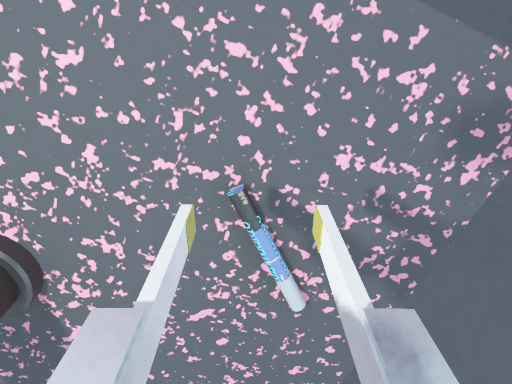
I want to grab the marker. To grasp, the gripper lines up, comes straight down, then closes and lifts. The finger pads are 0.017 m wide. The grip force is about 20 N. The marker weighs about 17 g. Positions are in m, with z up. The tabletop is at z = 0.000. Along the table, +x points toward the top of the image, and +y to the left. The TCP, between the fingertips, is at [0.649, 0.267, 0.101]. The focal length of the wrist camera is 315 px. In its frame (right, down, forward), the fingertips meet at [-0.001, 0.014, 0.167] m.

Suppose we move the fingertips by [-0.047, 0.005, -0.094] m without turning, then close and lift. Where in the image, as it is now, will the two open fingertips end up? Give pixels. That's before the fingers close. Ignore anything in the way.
[212, 211] and [284, 211]

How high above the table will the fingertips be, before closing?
0.007 m

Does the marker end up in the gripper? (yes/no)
yes

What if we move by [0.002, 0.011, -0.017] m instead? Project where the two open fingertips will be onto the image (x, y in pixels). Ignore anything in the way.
[180, 199] and [289, 200]

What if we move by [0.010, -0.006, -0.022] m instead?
[211, 183] and [319, 183]
